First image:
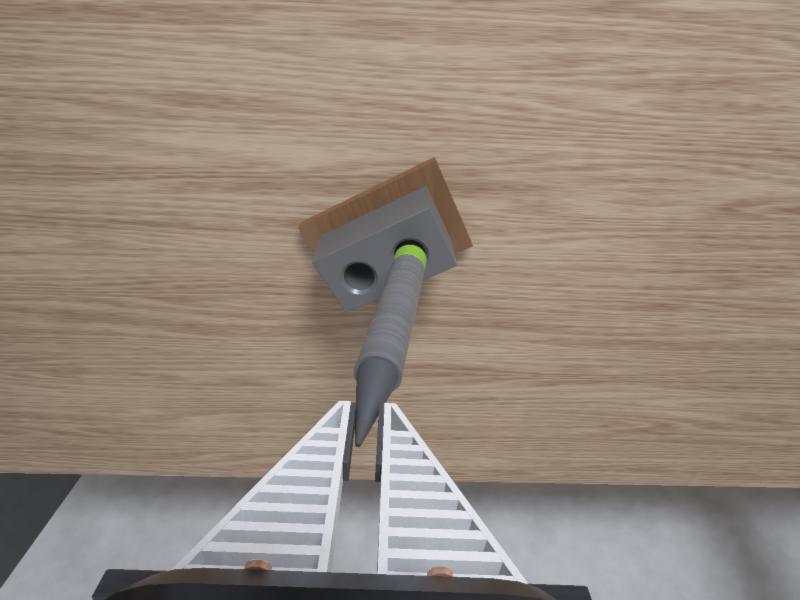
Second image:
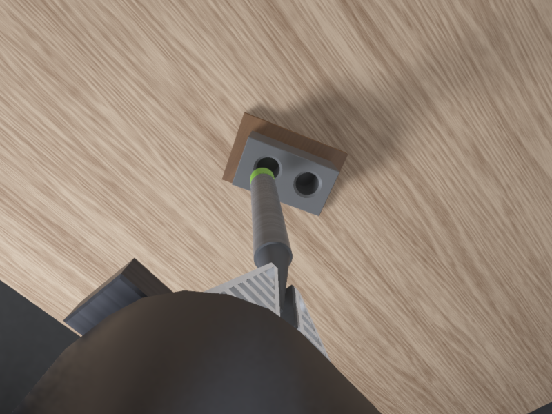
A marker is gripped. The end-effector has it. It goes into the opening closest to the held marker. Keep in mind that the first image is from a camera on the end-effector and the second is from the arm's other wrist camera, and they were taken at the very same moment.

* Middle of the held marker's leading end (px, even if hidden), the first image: (410, 259)
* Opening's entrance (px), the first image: (409, 256)
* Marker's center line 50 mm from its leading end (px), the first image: (397, 306)
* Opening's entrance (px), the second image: (267, 169)
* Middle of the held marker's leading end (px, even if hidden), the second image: (262, 178)
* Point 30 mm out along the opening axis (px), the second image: (266, 179)
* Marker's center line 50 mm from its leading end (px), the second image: (266, 209)
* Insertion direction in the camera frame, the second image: [0.00, -0.35, 0.94]
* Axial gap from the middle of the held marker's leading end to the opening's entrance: 14.4 mm
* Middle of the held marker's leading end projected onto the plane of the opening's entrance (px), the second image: (262, 173)
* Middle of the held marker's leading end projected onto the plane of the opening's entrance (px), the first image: (410, 248)
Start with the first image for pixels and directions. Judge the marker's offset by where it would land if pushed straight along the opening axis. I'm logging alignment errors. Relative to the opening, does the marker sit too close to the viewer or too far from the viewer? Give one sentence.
It sits too close to the viewer.
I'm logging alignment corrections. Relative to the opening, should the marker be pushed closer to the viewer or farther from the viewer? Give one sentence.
It should be pushed farther from the viewer.
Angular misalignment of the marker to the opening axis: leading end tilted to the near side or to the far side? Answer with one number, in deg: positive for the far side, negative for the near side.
1
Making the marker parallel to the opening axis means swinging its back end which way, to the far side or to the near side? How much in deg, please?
Far side, 1 degree
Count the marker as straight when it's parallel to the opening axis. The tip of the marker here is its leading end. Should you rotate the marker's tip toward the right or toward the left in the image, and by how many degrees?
Toward the left, 8°
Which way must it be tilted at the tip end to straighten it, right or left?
left
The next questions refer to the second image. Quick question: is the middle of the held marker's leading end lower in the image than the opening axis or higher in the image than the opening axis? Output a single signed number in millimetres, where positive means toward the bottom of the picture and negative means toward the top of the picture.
3.4
